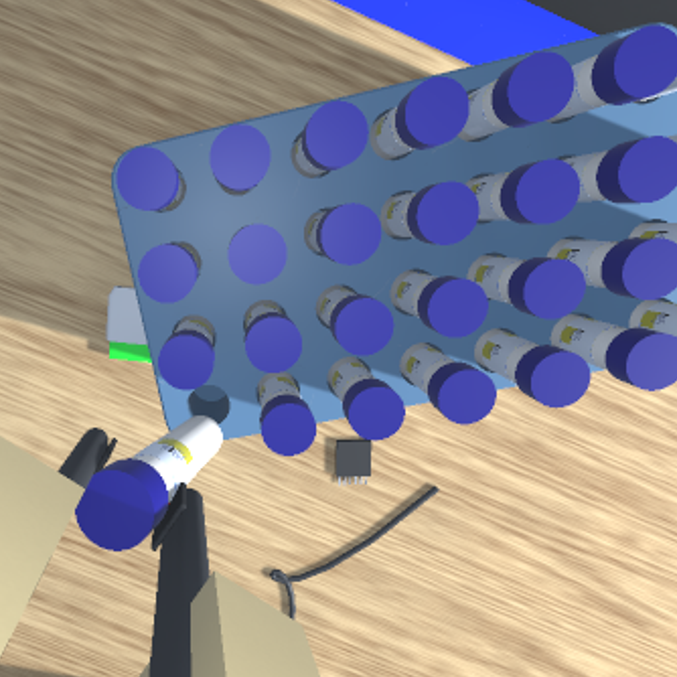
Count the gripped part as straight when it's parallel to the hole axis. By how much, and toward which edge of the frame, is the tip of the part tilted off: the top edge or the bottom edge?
7° toward the bottom edge
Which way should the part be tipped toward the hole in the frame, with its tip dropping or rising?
rising
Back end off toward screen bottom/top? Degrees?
Toward screen top, 7°
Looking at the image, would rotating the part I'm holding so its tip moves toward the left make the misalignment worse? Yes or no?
No
